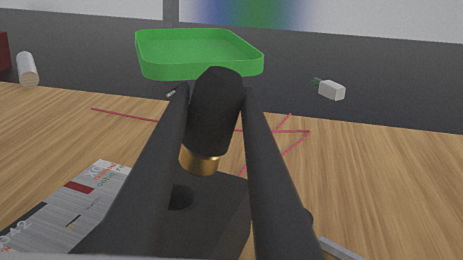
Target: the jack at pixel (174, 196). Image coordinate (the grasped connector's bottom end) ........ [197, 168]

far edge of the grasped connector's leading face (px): [197, 160]
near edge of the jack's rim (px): [174, 210]
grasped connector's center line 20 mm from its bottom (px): [207, 131]
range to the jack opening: 18.1 cm
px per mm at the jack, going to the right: 2.2
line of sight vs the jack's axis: 52.5 degrees
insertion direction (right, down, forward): [-0.04, 0.95, 0.32]
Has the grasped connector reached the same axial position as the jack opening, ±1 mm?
no
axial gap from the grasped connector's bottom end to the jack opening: 12.8 mm
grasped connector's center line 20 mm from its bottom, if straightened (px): [198, 130]
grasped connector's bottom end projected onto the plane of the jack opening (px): [196, 190]
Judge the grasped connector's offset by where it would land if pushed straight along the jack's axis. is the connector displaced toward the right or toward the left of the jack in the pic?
toward the right
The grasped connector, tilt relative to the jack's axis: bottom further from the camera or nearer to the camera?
further
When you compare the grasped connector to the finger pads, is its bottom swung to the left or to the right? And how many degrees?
11.9 degrees left
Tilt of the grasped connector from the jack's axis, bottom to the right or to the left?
left
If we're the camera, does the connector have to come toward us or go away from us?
toward us
